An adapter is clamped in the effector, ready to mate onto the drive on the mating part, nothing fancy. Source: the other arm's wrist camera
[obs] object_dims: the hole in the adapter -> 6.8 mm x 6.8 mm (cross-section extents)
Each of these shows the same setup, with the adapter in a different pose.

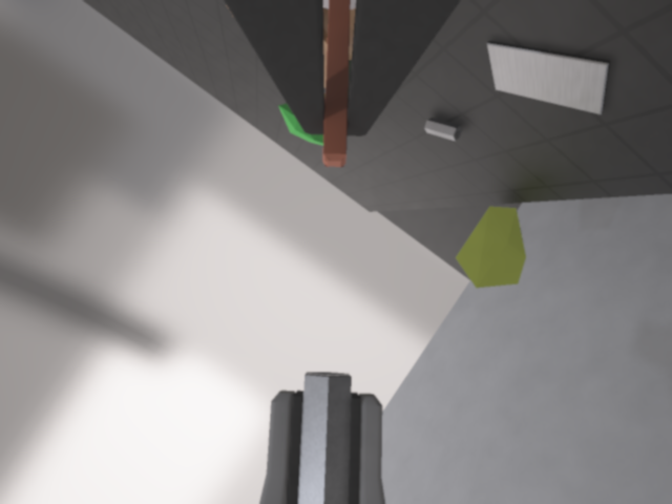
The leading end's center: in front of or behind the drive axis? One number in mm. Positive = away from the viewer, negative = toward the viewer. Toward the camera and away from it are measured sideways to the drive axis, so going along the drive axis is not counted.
2

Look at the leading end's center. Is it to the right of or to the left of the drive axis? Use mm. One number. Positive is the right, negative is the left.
0

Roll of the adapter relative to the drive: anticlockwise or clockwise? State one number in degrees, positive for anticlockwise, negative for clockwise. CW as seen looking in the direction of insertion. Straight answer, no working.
29

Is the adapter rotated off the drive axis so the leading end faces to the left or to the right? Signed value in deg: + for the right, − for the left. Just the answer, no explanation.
0

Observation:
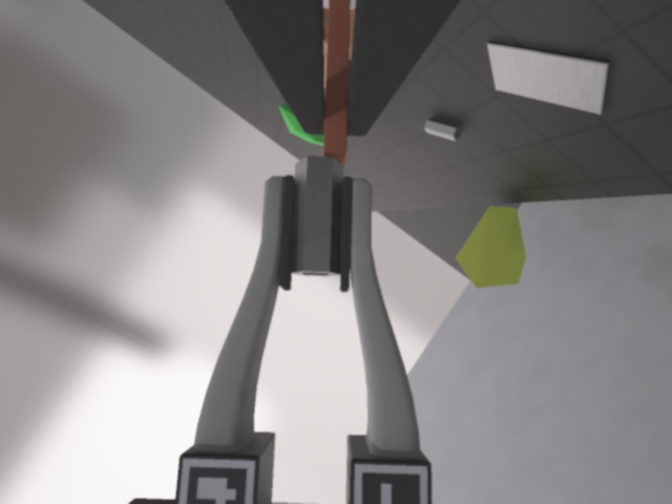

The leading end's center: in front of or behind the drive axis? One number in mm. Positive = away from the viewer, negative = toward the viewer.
-1

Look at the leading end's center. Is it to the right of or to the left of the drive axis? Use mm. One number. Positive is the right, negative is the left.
-4

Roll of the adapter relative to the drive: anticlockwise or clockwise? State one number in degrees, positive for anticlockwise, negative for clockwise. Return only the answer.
-3

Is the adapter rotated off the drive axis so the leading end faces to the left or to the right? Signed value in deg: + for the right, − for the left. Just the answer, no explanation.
0

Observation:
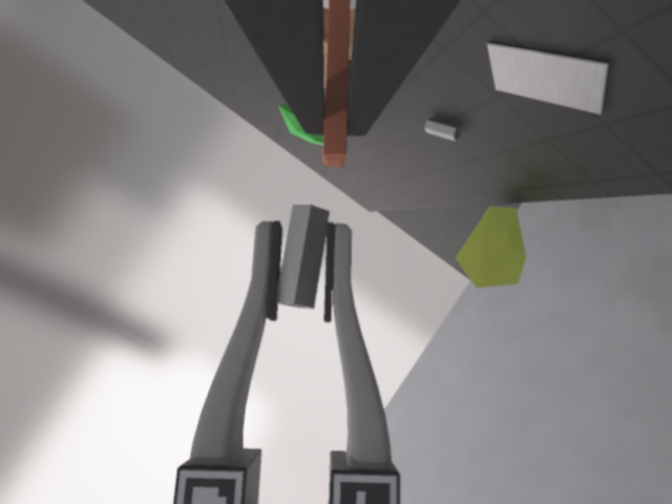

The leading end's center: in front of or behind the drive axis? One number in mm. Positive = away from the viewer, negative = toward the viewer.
18

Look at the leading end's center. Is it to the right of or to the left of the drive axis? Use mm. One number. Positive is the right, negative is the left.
-6

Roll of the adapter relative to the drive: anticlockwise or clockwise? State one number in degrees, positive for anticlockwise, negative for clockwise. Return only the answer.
-31

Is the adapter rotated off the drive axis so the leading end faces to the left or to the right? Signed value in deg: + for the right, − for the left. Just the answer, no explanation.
7

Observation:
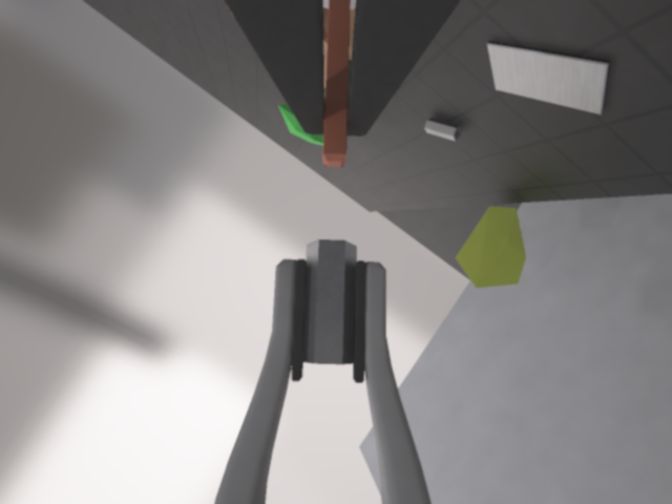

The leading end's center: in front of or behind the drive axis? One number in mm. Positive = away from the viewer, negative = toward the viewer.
0

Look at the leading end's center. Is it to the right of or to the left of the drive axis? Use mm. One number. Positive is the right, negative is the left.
0

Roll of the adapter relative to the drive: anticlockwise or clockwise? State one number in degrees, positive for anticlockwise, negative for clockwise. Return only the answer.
0

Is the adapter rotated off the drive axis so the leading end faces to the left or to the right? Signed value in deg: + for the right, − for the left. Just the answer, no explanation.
0

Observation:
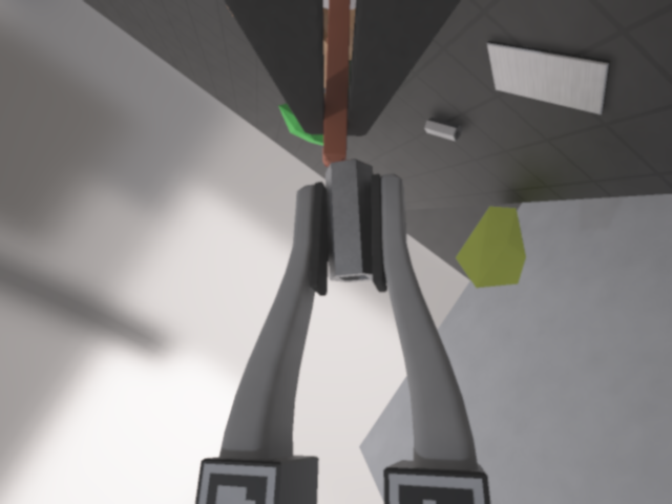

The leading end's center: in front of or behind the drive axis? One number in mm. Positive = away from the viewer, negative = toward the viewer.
-1

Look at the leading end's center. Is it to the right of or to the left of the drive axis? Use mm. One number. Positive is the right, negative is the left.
4

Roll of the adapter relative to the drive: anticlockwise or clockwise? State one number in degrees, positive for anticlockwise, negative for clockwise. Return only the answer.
17

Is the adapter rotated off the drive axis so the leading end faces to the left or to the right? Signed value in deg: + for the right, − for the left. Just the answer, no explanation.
-4

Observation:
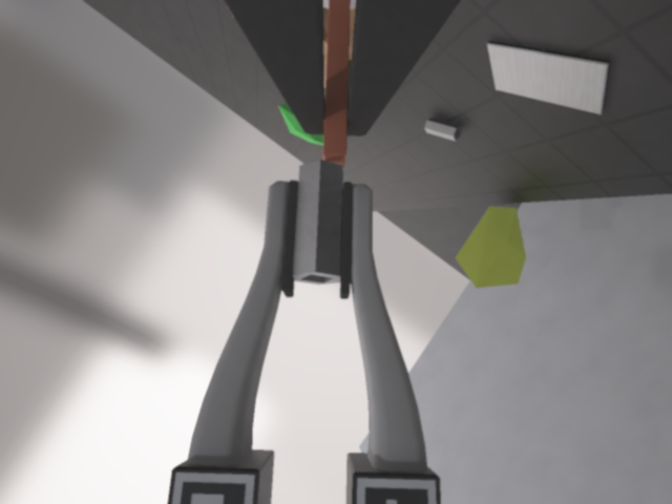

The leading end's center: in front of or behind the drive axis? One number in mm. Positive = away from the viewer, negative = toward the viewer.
0

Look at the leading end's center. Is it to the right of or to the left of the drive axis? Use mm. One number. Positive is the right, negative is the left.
-3

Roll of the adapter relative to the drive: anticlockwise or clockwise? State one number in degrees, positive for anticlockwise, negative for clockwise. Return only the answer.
-28

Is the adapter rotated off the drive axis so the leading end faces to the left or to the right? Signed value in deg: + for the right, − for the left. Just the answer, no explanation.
0

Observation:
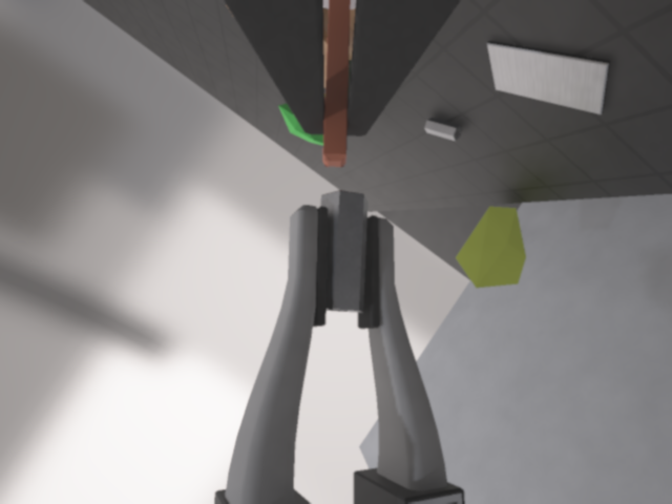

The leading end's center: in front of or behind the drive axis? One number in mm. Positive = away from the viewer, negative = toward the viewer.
0

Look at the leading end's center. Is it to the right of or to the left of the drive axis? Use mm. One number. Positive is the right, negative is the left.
3

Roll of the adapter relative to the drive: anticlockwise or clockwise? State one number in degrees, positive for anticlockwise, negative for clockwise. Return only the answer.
-16

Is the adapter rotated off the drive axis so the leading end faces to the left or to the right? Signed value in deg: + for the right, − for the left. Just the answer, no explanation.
2

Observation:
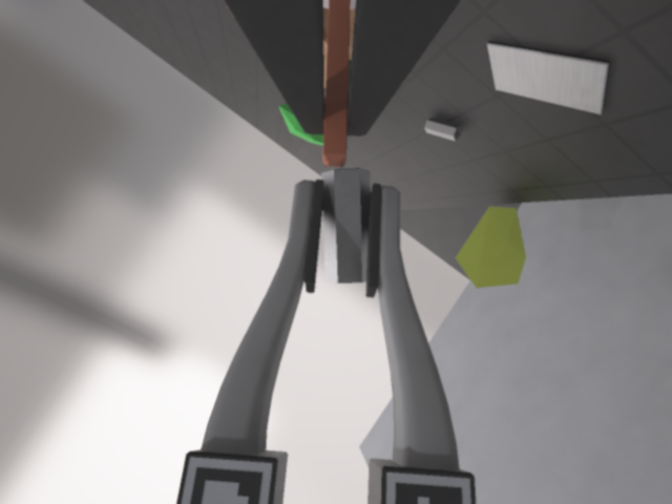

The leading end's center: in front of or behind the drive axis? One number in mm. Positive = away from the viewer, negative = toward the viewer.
0

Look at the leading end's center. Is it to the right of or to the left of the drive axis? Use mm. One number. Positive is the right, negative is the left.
3

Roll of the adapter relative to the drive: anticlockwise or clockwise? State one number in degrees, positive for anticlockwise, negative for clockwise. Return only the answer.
0

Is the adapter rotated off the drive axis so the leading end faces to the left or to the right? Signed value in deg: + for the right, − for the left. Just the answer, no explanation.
-4
